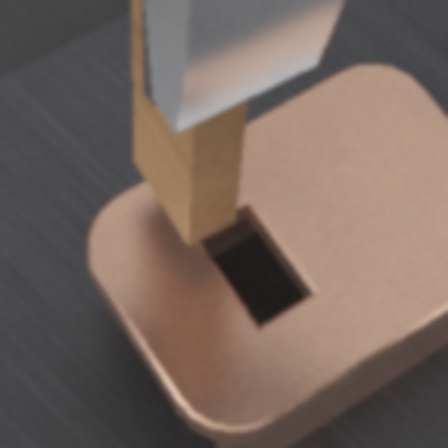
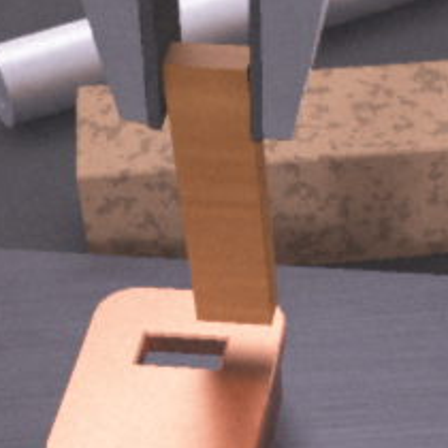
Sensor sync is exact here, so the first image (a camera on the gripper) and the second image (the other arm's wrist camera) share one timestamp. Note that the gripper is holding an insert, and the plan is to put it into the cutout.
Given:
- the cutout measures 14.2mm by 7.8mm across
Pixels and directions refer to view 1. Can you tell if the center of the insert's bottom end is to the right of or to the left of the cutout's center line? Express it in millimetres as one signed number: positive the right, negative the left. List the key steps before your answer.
Tip at (184, 190), cutout at (253, 261)
Gap along the axis ≈ 6.4 mm
Pushed straight in, it lands at (184, 216)
Its miss has a component of 69.9 px to the left
Scale that way ≈ 8.35 px/mm
Offset = 69.9 / 8.35 = 8.4 mm
So: -8.4
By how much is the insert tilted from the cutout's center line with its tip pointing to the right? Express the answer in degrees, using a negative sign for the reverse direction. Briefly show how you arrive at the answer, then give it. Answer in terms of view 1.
Tip at (184, 190)
10 mm back along its center line: (186, 149)
If it were straight, that would be at (184, 149)
The difference has a component of 2.1 px to the right
At about 8.91 px/mm, that's 2.1 / 8.91 = 0.2 mm
Its back end leans asin(0.2 / 10) = 1° that way, so its tip points to the left
So: -1
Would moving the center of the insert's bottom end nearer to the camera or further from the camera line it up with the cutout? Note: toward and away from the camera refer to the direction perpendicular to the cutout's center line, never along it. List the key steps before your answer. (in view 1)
View 1: tip at (184, 190), cutout at (253, 261)
View 2: tip at (237, 311), cutout at (181, 350)
Let g be the gap along the axis, d the offset away from view 1's camera, and s the offset to the right in view 1
s ≈ -8.4 mm
In view 1 it looks 7.7 mm out along the axis: 0.43 g + 0.9 d + 0.04 s = 7.7
In view 2 it looks 5.5 mm out along the axis: 0.76 g - 0.5 d - 0.42 s = 5.5
Solving: g = 6.4 mm, d = 5.9 mm
So: Nearer
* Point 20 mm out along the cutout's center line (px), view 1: (258, 181)
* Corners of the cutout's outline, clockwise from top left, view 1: (193, 232), (248, 201), (314, 291), (258, 325)
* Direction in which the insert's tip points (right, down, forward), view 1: [-0.08, 0.57, 0.82]
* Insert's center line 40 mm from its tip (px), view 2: (215, 112)
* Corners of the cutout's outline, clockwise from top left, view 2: (145, 333), (226, 338), (218, 368), (135, 363)
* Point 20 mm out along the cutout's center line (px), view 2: (170, 257)
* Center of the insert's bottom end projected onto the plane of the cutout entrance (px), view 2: (240, 339)
